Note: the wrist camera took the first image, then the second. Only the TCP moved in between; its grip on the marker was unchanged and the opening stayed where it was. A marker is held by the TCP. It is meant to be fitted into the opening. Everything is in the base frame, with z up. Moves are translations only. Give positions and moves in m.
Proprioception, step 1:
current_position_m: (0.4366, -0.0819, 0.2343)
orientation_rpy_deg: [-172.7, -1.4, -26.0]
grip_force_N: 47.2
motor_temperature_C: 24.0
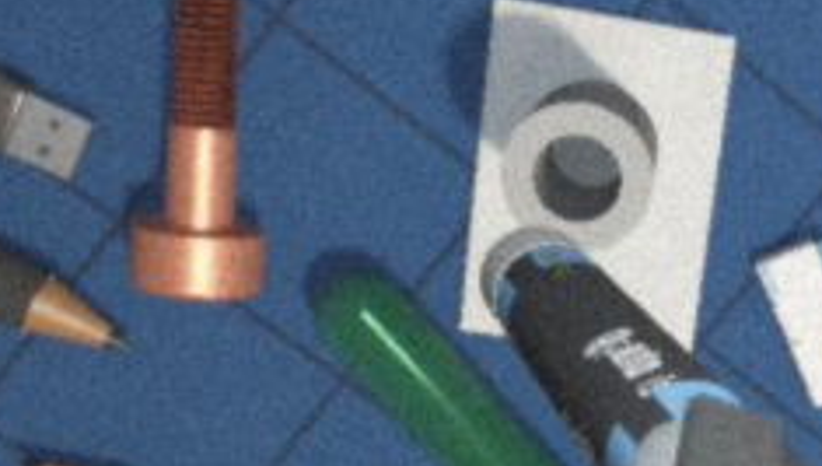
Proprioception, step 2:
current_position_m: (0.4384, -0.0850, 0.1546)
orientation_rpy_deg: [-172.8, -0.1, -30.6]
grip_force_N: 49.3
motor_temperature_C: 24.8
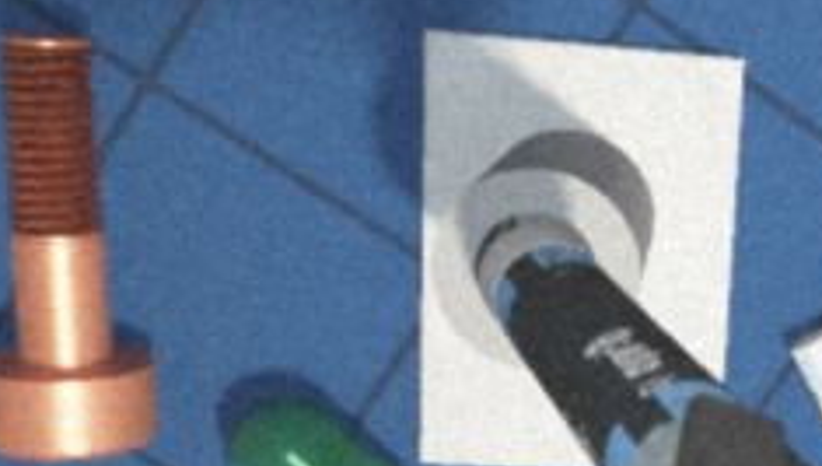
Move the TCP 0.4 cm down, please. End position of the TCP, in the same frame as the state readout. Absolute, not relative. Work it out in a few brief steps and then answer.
Now at (0.4384, -0.0850, 0.1546)
Move by (0.0000, 0.0000, -0.0040)
x: 0.4384 + 0.0000 = 0.4384
y: -0.0850 + 0.0000 = -0.0850
z: 0.1546 - 0.0040 = 0.1506
Answer: (0.4384, -0.0850, 0.1506)
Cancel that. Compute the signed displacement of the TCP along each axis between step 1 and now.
(0.0018, -0.0031, -0.0797)
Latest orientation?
[-172.8, -0.1, -30.6]
